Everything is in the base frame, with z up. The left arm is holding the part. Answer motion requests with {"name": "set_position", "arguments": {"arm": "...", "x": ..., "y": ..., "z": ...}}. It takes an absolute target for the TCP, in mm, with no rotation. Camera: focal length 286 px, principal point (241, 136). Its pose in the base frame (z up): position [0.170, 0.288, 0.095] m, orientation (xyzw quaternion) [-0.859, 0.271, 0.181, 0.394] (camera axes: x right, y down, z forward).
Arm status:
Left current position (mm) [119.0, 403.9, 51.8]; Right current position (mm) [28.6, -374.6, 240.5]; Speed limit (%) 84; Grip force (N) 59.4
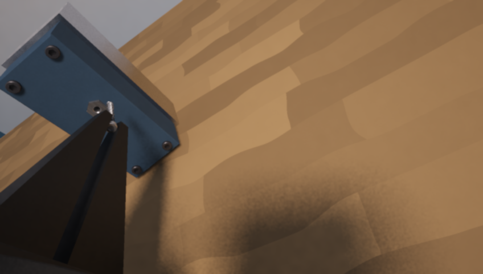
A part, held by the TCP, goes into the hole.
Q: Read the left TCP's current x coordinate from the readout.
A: 119.0
